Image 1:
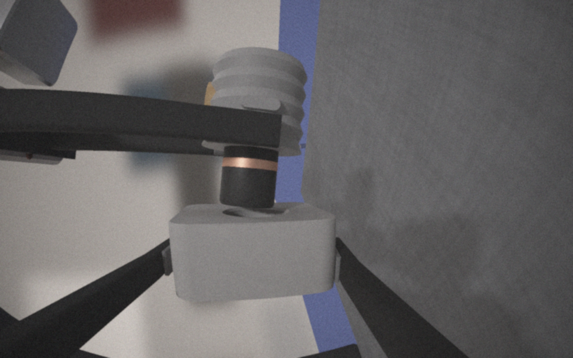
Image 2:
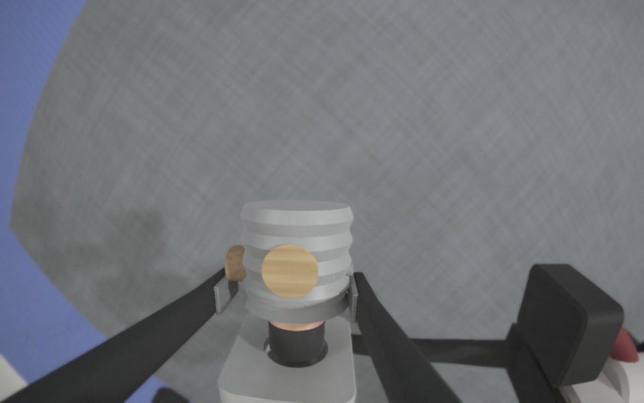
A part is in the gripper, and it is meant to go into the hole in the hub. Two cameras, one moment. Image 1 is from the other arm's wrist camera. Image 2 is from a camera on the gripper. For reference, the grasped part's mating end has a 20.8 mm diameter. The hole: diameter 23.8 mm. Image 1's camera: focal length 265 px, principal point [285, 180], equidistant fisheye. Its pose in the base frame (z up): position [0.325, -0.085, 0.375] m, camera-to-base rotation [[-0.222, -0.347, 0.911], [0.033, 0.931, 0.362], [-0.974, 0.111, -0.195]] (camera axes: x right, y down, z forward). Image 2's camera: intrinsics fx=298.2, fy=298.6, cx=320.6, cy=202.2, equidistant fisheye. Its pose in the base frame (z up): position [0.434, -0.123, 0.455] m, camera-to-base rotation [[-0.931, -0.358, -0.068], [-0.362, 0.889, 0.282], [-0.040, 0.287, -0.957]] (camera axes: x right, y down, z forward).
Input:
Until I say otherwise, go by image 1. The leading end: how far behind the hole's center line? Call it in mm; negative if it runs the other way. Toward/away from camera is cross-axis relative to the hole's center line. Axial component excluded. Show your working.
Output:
Image 1: leading end at [246, 204], hole at [255, 211]
Image 2: leading end at [296, 347], hole at [295, 346]
Let g be the gap along the axis, d the offset away from image 1's camera, and s the offset to the right in image 1
s ≈ -3.5 mm
In image 1 it looks 2.4 mm out along the axis: 0.99 g + 0.16 d = 2.4
In image 2 it looks 0.3 mm across the axis (right is positive): -0.99 d + 0.16 s = 0.3
Solving: g = 2.6 mm, d = -0.9 mm
=> -0.9
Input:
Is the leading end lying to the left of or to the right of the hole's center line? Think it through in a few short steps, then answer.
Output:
Leading end at [246, 204], hole at [255, 211]
Gap along the axis ≈ 2.6 mm
Pushed straight in, it lands at [246, 211]
Its miss has a component of 9.2 px to the left
Scale that way ≈ 2.62 px/mm
Offset = 9.2 / 2.62 = 3.5 mm
=> Left
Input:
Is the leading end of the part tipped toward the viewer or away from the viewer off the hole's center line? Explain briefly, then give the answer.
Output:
If it were straight, the part would be seen about 82° from end-on
It's seen about 85° from end-on
Its back end leans 85 - 82 = 3° away from the viewer, so its leading end points toward the viewer
=> Toward
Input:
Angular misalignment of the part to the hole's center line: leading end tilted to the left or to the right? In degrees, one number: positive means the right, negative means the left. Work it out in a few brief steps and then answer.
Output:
Leading end at [246, 204]
50 mm back along its center line: [259, 78]
If it were straight, that would be at [247, 75]
The difference has a component of 12.5 px to the right
At about 2.54 px/mm, that's 12.5 / 2.54 = 4.9 mm
Its back end leans asin(4.9 / 50) = 6° that way, so its leading end points to the left
=> -6
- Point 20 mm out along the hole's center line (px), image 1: [255, 158]
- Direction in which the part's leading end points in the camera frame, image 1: [-0.09, 1.00, -0.02]
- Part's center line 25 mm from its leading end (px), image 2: [296, 288]
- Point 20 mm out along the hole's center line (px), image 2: [297, 304]
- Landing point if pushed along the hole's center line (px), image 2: [296, 352]
